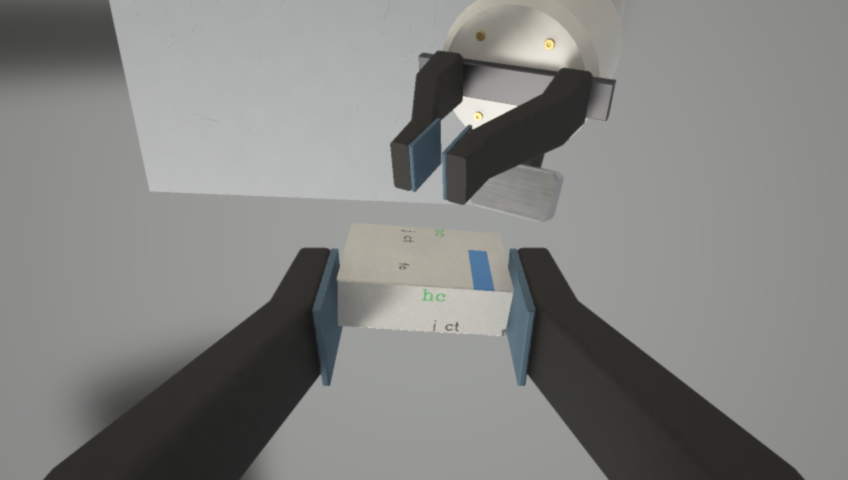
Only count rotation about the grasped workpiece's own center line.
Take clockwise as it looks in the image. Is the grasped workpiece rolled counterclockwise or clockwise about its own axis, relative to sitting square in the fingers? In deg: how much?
Clockwise, 5°
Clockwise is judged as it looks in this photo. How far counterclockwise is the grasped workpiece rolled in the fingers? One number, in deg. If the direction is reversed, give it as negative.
-5
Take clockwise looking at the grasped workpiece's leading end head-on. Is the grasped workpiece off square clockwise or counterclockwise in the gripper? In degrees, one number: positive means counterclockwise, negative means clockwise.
+5
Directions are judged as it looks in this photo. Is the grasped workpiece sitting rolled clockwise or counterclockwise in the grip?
Clockwise
